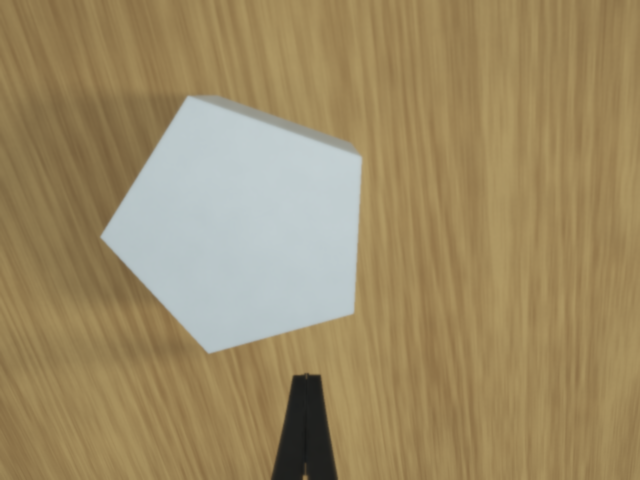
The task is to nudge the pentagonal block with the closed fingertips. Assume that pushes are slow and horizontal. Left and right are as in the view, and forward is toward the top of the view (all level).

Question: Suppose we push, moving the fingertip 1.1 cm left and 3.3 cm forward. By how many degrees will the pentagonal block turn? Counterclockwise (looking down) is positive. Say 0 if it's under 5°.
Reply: 0

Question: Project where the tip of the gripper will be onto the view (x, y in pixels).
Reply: [269, 290]

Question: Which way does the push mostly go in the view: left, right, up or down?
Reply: up

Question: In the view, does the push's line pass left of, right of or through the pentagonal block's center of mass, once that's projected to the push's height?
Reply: Through it

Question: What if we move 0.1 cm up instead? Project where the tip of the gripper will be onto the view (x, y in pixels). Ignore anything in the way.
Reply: [307, 382]

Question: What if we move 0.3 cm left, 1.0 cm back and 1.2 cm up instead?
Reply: [297, 435]
